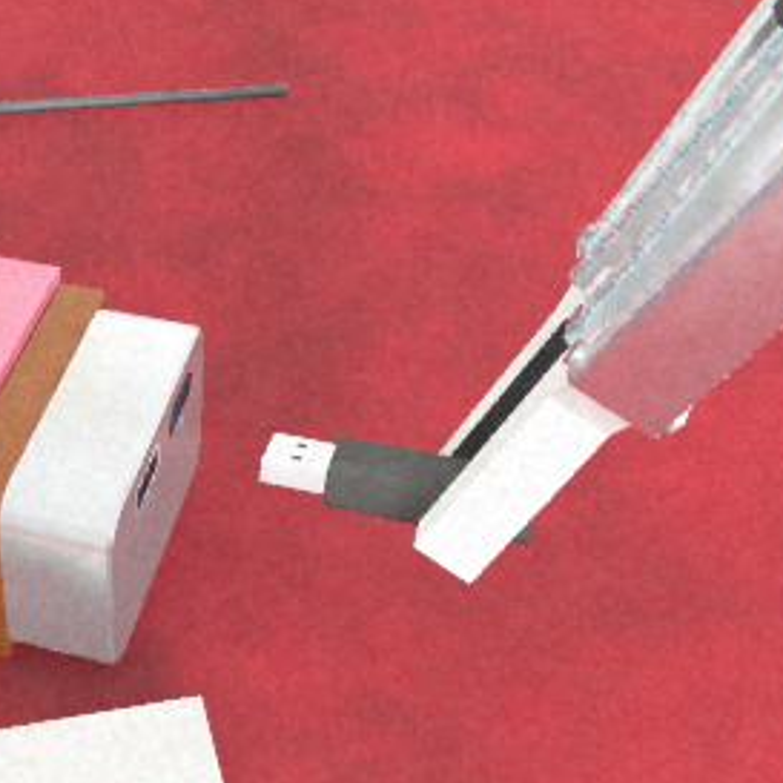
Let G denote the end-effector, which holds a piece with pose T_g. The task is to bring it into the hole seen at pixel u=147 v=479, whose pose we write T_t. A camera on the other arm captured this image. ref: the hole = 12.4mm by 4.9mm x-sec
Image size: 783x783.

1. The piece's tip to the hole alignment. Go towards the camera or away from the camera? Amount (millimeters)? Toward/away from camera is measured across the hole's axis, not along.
Can't tell exactly from this view: probably between 8 mm towards and 4 mm away. I'd look again from closer, or from another side.

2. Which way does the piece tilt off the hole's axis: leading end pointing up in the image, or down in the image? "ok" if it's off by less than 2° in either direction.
ok

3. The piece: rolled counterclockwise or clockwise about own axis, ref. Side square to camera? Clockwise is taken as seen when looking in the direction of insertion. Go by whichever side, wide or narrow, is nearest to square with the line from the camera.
counterclockwise

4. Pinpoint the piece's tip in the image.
x=266, y=456

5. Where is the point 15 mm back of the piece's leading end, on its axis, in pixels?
x=348, y=472

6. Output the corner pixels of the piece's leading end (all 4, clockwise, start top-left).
x=274, y=432, x=271, y=453, x=258, y=481, x=261, y=459

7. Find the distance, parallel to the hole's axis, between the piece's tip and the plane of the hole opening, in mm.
21 mm

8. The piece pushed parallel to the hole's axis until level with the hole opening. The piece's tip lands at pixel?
x=159, y=434

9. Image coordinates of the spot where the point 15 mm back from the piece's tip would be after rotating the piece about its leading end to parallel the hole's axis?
x=348, y=472
